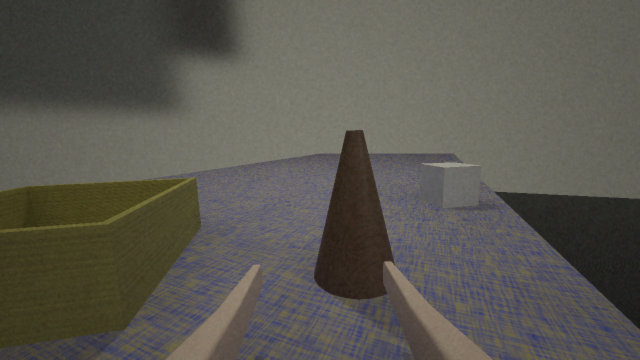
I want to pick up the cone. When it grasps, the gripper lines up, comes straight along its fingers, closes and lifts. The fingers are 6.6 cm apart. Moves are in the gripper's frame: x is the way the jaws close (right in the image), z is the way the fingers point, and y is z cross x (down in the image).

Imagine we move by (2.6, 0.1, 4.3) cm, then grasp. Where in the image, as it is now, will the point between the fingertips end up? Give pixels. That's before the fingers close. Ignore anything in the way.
(357, 243)

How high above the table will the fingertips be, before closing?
3.2 cm

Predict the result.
It slips out as the fingers close.

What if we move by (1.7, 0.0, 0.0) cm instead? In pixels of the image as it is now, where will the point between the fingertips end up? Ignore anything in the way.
(353, 272)

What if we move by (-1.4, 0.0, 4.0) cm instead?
(302, 244)

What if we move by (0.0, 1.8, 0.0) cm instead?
(323, 303)

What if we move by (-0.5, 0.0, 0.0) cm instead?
(312, 273)

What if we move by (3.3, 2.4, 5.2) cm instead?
(366, 266)
